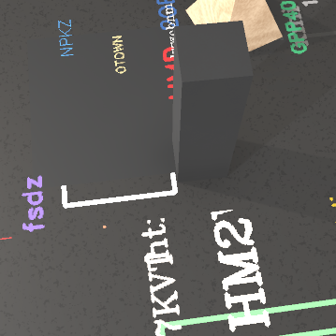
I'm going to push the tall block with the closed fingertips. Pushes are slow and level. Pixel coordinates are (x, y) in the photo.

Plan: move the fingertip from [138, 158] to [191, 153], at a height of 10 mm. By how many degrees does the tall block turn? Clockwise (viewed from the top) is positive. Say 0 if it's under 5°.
0
